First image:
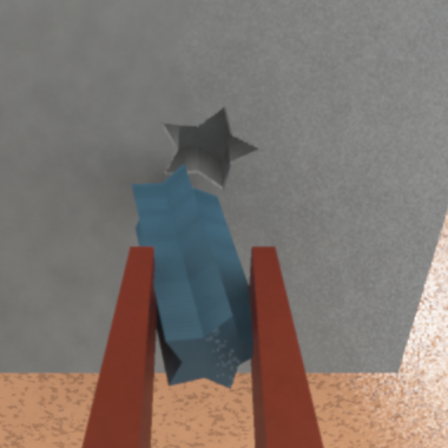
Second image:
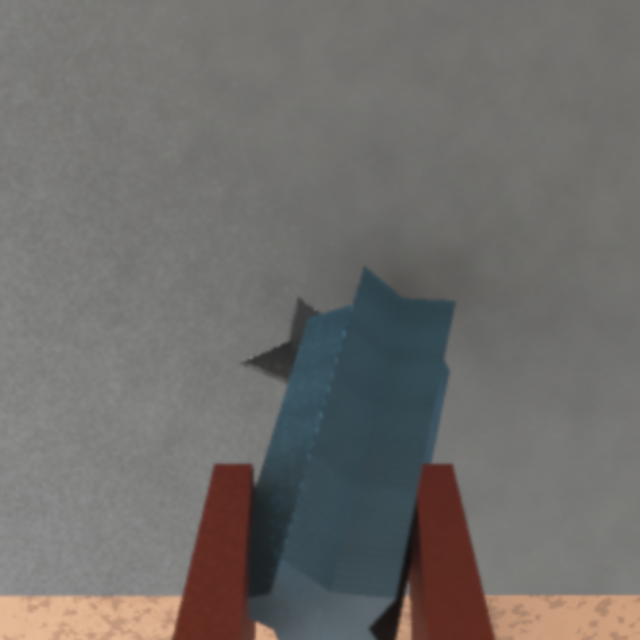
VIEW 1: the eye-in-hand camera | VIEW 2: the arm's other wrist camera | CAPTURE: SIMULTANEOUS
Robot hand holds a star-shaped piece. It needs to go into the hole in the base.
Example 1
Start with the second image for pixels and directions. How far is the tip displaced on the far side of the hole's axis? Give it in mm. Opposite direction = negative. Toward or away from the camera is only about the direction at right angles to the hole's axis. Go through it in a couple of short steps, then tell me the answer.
The second image: tip at [387, 328], hole at [326, 363]
The first image: tip at [171, 201], hole at [206, 150]
Let g be the gap along the axis, d the offset away from the second image's camera, and s the offset to the right in the second image
s ≈ 5.1 mm
In the second image it looks -2.8 mm out along the axis: 0.65 g + 0.76 d - 0.03 s = -2.8
In the first image it looks 7.0 mm out along the axis: 0.62 g - 0.79 d + 0.02 s = 7.0
Solving: g = 3.2 mm, d = -6.2 mm
Final answer: -6.2
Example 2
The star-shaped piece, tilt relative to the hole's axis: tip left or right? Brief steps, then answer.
Tip at [387, 328]
20 mm back along its center line: [339, 519]
If it were straight, that would be at [396, 511]
The difference has a component of 57.0 px left
At about 14.35 px/mm, that's 57.0 / 14.35 = 4.0 mm
Its tail end leans asin(4.0 / 20) = 12° that way, so its tip points right
Final answer: Right
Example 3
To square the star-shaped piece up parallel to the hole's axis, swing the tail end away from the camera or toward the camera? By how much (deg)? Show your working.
If it were straight, the star-shaped piece would be seen about 39° from end-on
It's seen about 43° from end-on
Its tail end leans 43 - 39 = 4° away from the camera, so its tip points toward the camera
Final answer: Toward, 4°
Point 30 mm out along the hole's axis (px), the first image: [208, 322]
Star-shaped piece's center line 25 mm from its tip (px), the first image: [207, 333]
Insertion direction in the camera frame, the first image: [0.00, -0.71, 0.70]
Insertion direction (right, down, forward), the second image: [0.00, -0.71, 0.70]
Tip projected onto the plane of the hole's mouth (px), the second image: [386, 303]
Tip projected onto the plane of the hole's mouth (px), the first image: [171, 186]
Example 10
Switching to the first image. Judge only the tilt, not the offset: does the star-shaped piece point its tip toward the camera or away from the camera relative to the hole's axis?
Away
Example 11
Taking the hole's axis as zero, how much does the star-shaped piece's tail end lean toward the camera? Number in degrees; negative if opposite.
4
